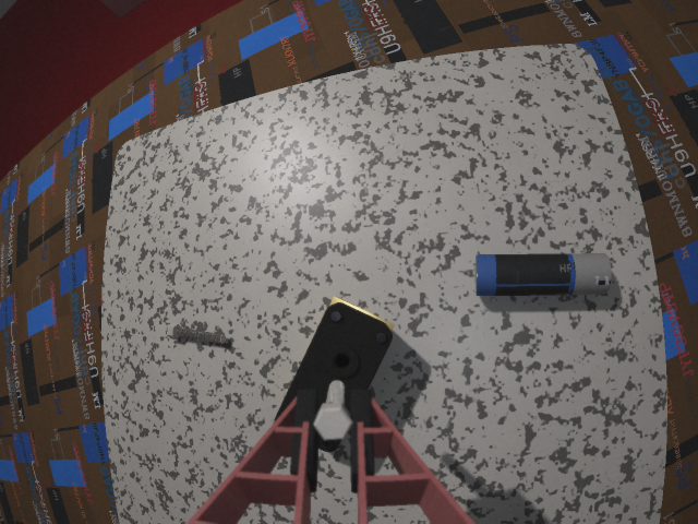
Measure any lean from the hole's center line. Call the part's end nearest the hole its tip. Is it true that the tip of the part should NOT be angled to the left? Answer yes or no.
yes
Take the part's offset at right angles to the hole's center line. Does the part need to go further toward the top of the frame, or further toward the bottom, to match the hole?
Further toward the top
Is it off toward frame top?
No
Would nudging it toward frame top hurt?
No
